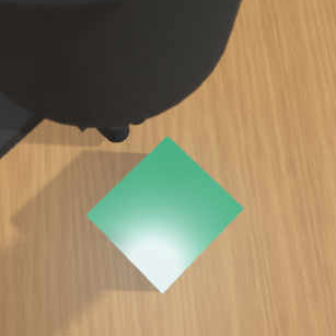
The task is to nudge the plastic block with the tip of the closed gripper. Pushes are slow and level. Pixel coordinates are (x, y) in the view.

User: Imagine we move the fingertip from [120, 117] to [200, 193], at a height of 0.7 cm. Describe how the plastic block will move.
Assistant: It slides, and turns clockwise by about 45° (seen from above).
